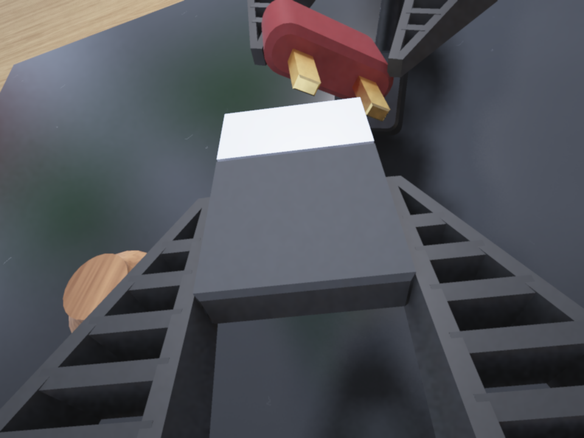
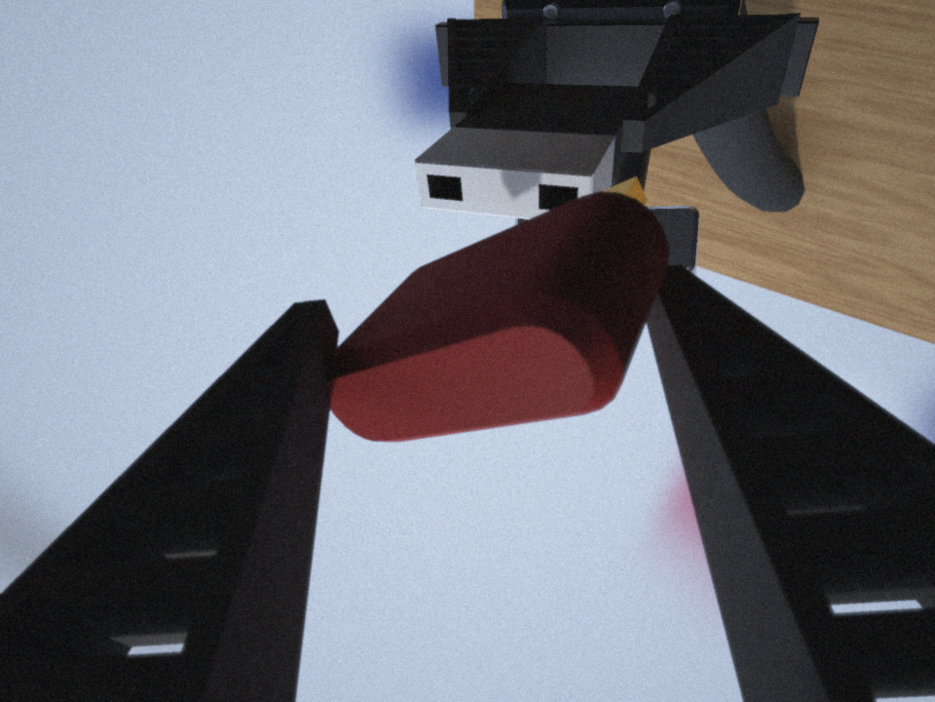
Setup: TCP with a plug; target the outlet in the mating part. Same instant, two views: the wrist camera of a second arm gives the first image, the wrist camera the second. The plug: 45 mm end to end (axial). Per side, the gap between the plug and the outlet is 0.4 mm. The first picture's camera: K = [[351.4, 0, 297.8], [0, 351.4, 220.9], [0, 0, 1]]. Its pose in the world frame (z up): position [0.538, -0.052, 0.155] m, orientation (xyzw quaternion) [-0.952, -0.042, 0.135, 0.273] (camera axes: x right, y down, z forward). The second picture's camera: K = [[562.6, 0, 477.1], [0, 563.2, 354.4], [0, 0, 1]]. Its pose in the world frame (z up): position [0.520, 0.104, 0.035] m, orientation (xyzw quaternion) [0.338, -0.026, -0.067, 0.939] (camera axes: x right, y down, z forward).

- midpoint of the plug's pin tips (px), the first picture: (343, 100)
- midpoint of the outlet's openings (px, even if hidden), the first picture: (294, 121)
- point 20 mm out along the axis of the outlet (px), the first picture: (291, 84)
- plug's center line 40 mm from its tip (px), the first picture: (322, 43)
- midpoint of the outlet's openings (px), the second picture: (499, 193)
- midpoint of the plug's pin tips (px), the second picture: (563, 219)
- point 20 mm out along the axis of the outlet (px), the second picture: (456, 245)
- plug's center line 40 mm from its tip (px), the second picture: (455, 368)
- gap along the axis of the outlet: 7.0 mm
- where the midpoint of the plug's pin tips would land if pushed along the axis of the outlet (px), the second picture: (573, 201)
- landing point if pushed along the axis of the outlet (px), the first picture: (347, 114)

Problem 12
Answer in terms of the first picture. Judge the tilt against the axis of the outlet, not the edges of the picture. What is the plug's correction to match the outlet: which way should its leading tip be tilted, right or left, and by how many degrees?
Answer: Left, 3 degrees

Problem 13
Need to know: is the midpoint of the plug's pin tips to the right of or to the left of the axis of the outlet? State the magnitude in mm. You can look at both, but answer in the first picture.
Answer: right, 13.8 mm

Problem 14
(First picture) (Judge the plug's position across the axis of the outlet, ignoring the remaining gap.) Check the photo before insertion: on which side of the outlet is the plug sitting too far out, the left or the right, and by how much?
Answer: The right, 13.8 mm

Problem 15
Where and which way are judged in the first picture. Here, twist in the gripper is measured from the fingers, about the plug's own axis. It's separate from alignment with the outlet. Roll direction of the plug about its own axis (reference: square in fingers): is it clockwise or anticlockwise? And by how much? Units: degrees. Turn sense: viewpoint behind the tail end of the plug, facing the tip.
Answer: anticlockwise, 28°

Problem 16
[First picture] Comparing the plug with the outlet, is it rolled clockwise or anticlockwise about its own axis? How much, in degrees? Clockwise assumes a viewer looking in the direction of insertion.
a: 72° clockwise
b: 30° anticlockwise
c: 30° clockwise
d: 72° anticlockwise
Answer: b

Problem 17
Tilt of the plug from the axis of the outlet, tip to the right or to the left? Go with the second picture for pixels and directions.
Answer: right

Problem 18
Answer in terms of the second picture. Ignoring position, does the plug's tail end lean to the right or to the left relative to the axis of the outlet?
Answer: left
